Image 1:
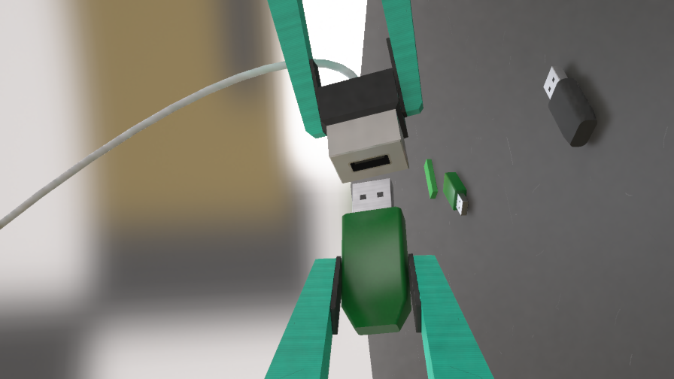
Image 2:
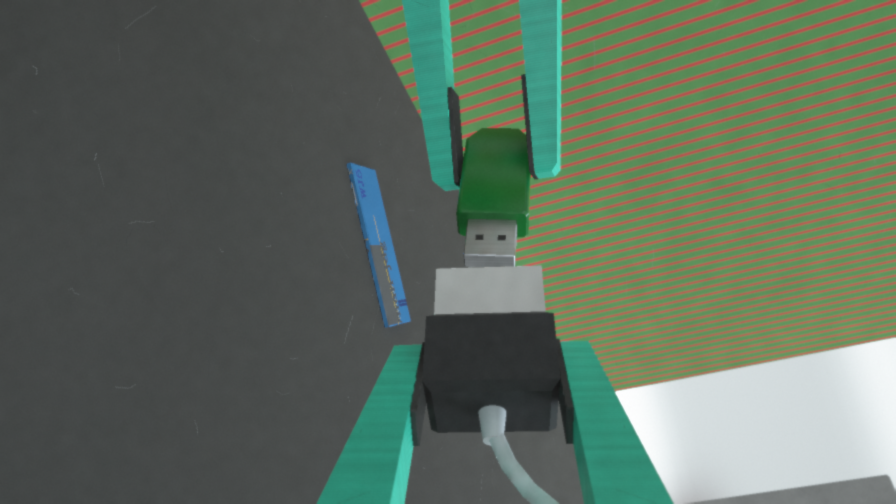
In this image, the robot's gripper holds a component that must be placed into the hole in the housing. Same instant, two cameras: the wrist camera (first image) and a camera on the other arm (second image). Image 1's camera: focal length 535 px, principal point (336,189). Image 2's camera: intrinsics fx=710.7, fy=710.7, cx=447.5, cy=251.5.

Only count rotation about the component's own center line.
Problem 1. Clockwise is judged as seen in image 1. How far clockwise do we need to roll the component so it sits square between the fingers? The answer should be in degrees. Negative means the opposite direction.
11
